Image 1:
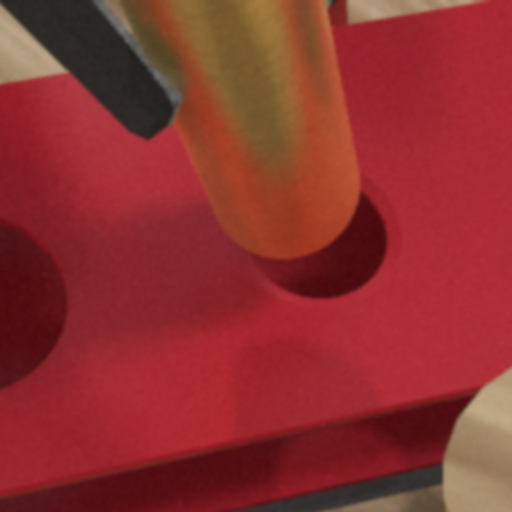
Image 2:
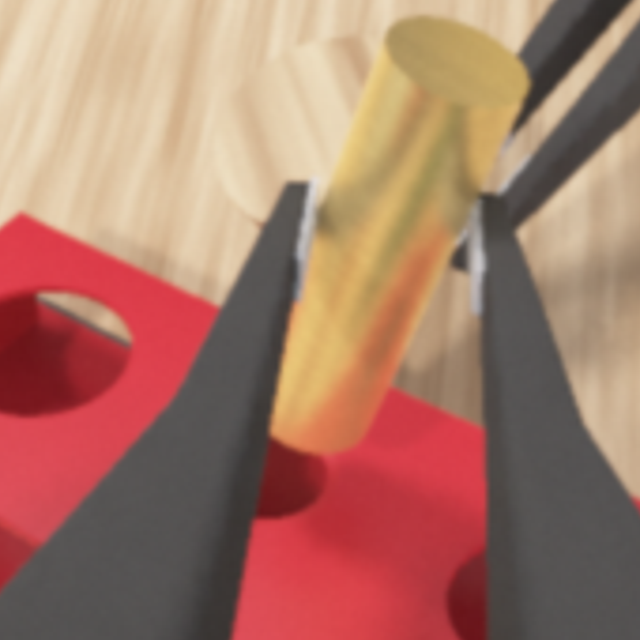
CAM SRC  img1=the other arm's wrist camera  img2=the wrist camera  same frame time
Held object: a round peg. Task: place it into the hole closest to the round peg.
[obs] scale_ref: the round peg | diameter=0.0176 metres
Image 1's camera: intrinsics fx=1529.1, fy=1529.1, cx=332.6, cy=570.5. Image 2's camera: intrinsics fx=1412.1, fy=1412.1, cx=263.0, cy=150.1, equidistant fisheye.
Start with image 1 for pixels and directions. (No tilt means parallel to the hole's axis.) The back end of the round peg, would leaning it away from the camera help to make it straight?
Yes
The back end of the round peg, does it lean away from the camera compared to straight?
No
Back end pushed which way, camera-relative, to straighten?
Away from the camera.
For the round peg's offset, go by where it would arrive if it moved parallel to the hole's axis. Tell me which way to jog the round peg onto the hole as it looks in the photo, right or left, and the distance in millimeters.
Right, 5 millimeters
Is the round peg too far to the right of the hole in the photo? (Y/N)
N
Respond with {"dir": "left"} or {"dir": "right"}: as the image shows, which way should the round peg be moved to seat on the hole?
{"dir": "right"}
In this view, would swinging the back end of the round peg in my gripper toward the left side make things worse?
Yes
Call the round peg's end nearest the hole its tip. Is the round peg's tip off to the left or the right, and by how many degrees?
The right, 10°
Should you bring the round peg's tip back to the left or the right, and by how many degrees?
The left, 10°
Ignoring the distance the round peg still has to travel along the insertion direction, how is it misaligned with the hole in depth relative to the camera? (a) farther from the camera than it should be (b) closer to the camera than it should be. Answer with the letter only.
b
